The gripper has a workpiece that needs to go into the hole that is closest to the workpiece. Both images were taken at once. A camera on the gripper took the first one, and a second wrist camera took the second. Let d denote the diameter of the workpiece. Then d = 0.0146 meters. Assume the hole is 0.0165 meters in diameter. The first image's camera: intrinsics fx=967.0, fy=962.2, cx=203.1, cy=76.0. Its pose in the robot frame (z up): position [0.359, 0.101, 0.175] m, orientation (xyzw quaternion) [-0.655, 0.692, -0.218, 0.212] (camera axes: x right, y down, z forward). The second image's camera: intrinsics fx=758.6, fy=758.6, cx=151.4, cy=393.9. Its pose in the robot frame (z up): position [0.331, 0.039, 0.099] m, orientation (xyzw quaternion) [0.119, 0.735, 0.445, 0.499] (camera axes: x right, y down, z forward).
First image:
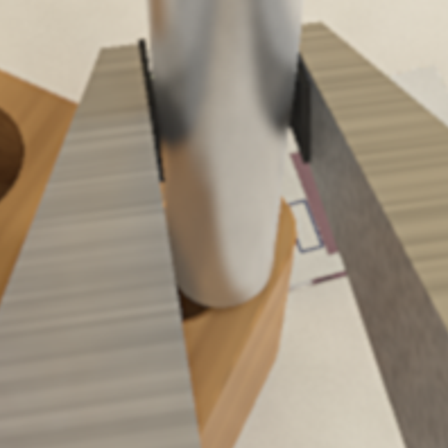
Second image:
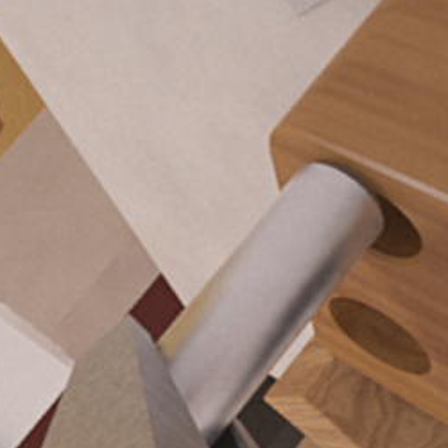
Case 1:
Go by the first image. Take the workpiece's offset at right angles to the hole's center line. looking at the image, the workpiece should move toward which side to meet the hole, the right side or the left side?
the left side

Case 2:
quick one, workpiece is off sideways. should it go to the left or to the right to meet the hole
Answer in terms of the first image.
to the left
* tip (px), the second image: (347, 190)
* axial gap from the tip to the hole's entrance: 0 mm
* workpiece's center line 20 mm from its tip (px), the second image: (262, 297)
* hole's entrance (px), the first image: (171, 264)
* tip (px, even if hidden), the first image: (220, 263)

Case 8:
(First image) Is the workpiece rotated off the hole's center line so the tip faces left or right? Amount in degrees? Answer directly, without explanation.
0°
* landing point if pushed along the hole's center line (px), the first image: (220, 264)

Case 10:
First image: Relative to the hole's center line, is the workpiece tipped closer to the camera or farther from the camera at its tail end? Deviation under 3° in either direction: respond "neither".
neither
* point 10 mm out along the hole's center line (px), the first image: (168, 233)
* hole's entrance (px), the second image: (370, 224)
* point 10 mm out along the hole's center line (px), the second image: (329, 275)
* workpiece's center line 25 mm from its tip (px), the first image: (222, 177)
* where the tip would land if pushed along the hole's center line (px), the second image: (348, 190)
